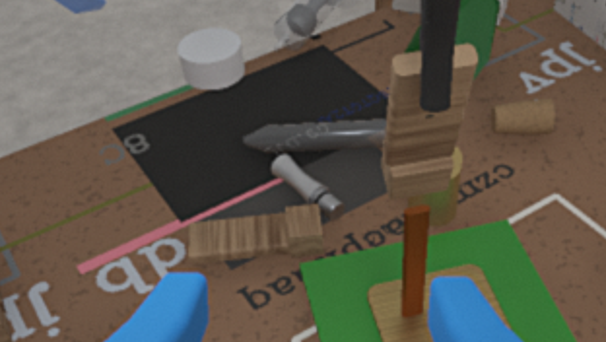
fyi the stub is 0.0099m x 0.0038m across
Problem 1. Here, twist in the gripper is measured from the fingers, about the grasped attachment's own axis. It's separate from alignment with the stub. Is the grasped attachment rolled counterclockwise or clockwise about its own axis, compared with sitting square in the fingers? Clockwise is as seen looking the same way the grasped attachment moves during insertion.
Counterclockwise

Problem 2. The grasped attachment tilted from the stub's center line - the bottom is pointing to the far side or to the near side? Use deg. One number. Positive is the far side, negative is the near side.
17.9

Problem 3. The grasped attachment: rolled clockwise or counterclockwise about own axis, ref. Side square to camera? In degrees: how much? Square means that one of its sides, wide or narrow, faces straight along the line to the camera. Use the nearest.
Counterclockwise, 21.8°

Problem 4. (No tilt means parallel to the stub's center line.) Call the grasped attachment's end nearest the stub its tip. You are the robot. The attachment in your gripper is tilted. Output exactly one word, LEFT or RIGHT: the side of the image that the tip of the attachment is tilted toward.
LEFT

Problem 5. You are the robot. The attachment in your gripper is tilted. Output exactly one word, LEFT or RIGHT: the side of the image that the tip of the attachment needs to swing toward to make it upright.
RIGHT

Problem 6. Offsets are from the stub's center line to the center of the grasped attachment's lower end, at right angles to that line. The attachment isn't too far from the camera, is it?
Yes, it is.

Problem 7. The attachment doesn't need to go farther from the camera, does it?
No, it doesn't.

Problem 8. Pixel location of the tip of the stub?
[417, 209]

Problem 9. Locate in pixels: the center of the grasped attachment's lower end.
[414, 177]

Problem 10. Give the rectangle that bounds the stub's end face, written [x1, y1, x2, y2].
[403, 204, 430, 215]

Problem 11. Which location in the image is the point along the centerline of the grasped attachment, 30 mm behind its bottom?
[422, 128]

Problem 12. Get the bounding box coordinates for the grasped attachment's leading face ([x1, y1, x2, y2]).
[380, 154, 448, 200]

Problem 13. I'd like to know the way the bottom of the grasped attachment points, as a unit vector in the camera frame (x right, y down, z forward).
[-0.01, 0.38, 0.93]

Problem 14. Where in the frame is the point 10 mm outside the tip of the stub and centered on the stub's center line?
[418, 189]

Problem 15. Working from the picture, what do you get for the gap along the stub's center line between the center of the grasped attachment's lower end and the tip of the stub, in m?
0.0145 m

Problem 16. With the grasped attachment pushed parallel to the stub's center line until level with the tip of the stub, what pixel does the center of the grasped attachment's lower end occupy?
[413, 206]
